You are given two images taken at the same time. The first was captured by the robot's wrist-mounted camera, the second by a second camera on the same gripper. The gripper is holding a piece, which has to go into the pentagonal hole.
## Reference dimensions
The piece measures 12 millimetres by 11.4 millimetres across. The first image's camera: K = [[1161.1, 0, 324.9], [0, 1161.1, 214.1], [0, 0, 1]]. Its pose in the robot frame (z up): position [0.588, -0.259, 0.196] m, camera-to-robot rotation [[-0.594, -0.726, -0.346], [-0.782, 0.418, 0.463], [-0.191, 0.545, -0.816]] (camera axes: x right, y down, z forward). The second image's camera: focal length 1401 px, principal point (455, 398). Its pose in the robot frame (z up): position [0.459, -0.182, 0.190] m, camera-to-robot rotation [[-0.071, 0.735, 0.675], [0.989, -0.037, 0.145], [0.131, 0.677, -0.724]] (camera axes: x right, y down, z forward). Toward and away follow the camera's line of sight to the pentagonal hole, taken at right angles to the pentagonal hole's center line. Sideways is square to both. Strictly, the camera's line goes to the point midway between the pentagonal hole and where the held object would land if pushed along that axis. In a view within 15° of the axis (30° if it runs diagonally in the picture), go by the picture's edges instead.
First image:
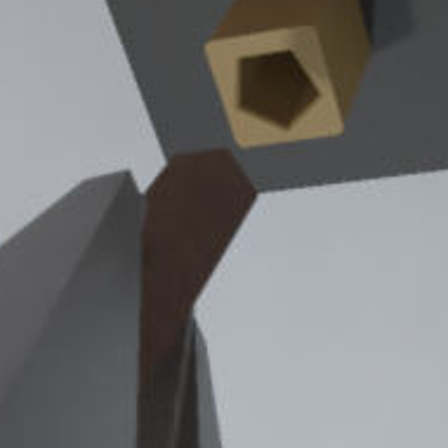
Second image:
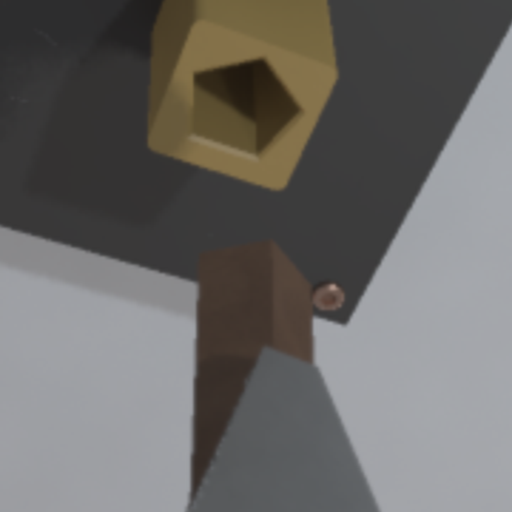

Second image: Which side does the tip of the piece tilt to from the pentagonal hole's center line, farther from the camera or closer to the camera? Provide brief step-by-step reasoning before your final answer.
If it were straight, the piece would be seen about 38° from end-on
It's seen about 43° from end-on
Its rear end leans 43 - 38 = 5° farther from the camera, so its tip points closer to the camera
Answer: closer
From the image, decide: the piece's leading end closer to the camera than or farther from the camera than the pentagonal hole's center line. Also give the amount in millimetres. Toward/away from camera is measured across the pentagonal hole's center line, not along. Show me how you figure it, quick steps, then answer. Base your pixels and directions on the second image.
The second image: tip at (249, 283), pentagonal hole at (241, 109)
The first image: tip at (211, 187), pentagonal hole at (274, 88)
Let g be the gap along the axis, d the offset away from the second image's camera, and s the offset to the right in the second image
s ≈ 0.1 mm
In the second image it looks 17.2 mm out along the axis: 0.52 g + 0.86 d = 17.2
In the first image it looks 14.7 mm out along the axis: 0.51 g - 0.4 d + 0.76 s = 14.7
Solving: g = 30.1 mm, d = 1.8 mm
Answer: farther, 1.8 mm
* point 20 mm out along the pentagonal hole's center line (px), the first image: (240, 156)
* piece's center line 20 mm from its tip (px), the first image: (157, 266)
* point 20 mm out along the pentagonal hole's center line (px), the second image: (245, 209)
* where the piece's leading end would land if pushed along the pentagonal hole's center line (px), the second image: (242, 122)
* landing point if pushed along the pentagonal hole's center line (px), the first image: (266, 79)
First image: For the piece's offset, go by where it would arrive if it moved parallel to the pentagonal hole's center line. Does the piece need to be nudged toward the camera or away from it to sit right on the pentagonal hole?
Away from it
